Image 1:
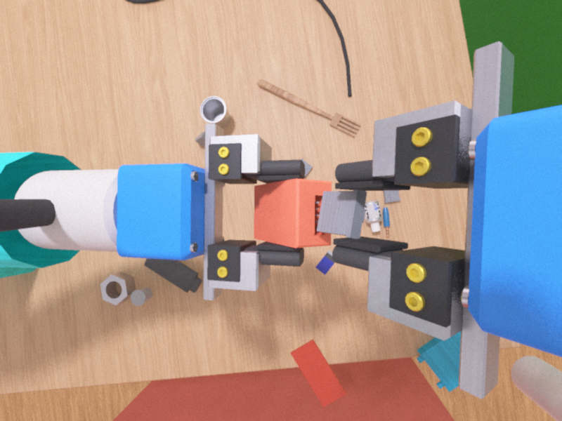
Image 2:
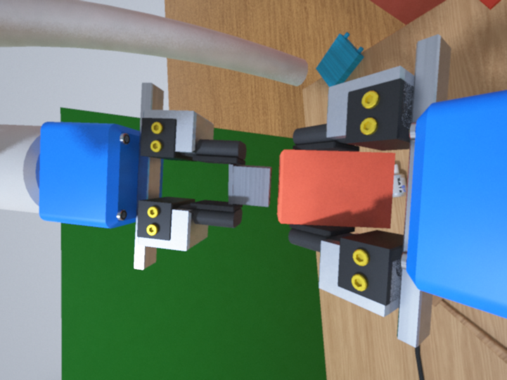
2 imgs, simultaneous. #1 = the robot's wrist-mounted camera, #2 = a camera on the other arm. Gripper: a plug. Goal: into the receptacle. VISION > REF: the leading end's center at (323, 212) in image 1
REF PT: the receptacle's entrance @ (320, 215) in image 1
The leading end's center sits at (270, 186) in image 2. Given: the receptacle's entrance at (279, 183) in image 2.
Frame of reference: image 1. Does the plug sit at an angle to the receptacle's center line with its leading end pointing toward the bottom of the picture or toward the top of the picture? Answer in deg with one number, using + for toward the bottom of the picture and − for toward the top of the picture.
-2
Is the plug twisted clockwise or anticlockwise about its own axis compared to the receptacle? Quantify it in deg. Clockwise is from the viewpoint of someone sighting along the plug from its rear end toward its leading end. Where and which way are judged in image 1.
11° clockwise
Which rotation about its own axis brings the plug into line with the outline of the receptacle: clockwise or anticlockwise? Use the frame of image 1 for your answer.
Anticlockwise
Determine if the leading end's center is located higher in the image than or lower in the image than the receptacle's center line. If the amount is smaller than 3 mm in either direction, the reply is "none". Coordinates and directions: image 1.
none
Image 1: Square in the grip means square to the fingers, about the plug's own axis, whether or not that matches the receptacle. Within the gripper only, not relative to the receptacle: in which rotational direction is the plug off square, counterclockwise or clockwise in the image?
Clockwise
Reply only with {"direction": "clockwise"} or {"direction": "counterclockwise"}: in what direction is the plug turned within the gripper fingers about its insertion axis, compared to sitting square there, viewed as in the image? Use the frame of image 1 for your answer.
{"direction": "clockwise"}
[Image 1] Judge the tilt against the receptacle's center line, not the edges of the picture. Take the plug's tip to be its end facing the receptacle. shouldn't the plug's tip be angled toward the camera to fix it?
no
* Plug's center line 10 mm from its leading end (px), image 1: (340, 213)
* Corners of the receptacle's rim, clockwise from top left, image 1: (314, 195), (325, 195), (325, 235), (314, 235)
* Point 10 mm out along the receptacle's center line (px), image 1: (334, 215)
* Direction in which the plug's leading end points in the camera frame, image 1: [-0.59, -0.04, 0.81]
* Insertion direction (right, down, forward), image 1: [-0.50, -0.01, 0.87]
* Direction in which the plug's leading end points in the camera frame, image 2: [0.98, 0.08, -0.17]
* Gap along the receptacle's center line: 4 mm
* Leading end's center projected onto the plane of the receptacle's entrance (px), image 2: (279, 187)
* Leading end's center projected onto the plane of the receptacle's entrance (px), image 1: (318, 212)
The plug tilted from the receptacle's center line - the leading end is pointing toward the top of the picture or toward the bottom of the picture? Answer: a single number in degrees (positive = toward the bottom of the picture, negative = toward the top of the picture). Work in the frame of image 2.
2
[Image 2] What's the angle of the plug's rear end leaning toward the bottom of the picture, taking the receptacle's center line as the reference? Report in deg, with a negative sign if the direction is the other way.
-2
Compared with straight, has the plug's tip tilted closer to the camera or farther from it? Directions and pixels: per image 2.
Closer to the camera.
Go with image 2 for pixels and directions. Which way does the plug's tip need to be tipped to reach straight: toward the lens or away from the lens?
Away from the lens, by 6°.
